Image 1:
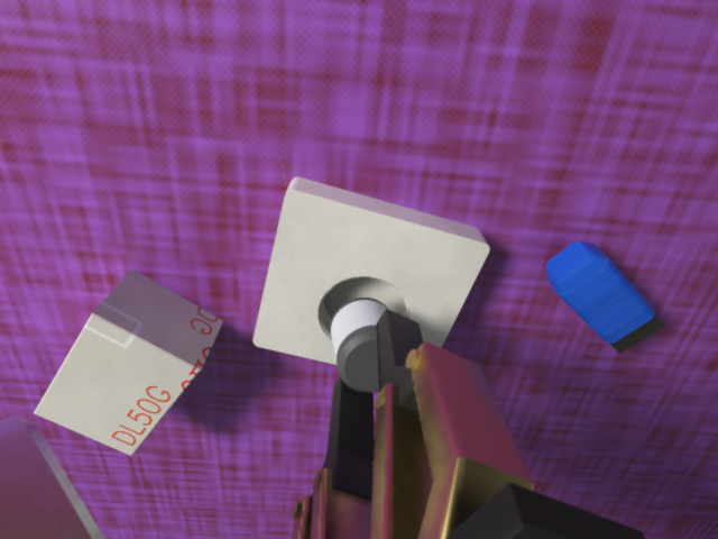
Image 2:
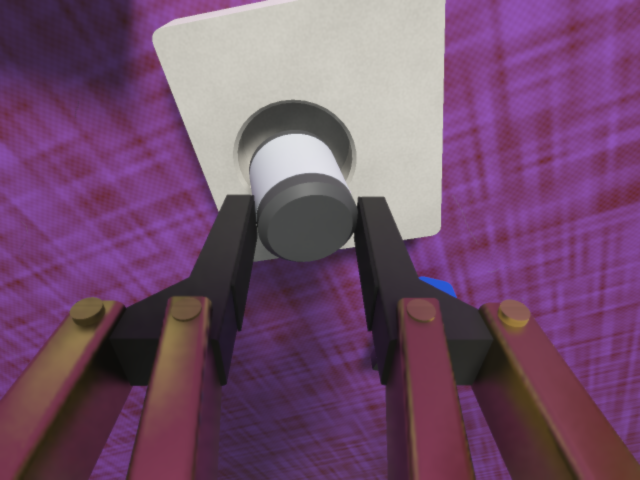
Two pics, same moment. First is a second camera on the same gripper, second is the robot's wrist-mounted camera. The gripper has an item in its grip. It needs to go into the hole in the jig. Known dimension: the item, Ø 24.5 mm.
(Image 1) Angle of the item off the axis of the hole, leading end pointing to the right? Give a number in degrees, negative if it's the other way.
-9
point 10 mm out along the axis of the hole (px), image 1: (363, 331)
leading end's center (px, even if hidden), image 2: (291, 166)
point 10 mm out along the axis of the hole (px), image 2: (294, 177)
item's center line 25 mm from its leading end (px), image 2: (307, 219)

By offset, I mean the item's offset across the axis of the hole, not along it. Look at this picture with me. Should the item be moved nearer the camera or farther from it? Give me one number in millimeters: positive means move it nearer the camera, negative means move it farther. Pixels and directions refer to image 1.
+0.6 mm

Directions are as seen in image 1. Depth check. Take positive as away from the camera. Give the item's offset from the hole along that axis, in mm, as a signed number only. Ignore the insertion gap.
+0.6
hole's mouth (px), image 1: (363, 315)
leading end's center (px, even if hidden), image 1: (361, 323)
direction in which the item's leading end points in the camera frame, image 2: [-0.21, -0.66, 0.72]
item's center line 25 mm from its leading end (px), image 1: (372, 358)
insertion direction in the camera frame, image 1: [0.01, -0.50, 0.87]
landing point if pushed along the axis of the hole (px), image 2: (291, 159)
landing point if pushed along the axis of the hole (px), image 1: (361, 317)
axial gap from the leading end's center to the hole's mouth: 4.1 mm
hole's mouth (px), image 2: (295, 161)

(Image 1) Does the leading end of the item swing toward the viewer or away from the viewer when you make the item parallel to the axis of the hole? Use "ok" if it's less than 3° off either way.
toward
